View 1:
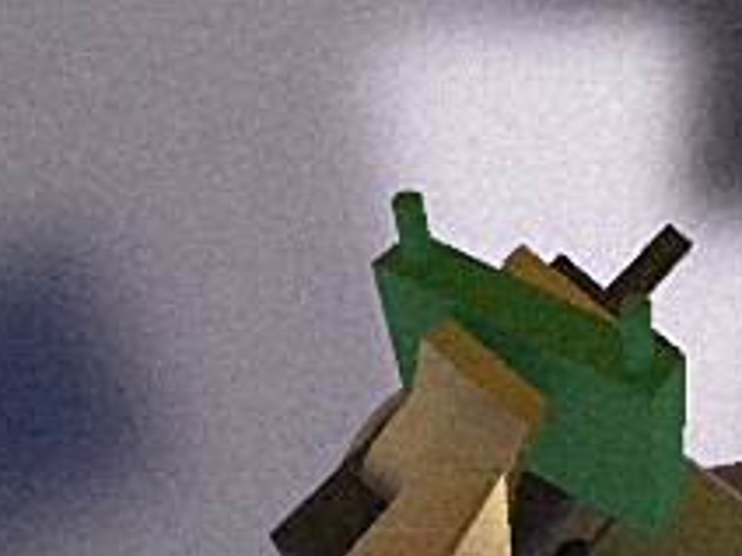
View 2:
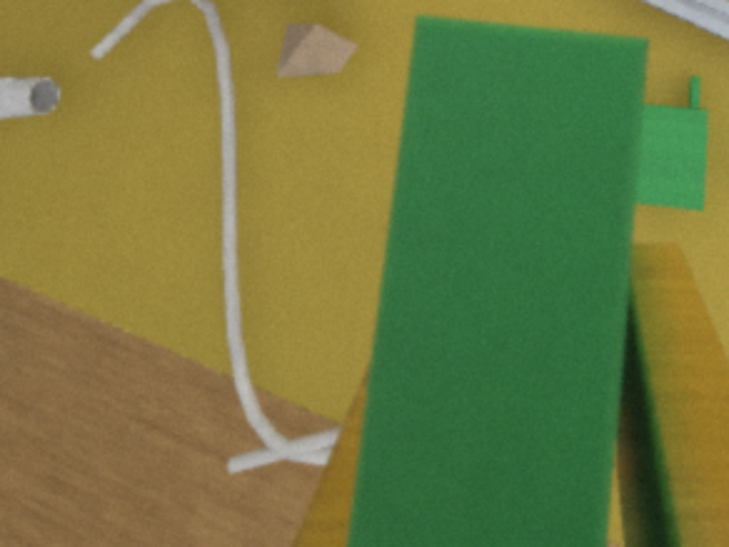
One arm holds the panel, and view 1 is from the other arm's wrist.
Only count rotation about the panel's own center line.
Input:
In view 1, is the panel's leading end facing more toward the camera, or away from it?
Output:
Toward
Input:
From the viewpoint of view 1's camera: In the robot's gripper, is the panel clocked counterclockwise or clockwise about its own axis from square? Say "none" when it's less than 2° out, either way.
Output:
Counterclockwise
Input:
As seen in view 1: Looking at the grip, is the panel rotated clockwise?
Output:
No
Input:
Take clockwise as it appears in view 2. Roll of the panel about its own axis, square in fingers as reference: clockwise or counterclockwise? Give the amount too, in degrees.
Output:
6° clockwise
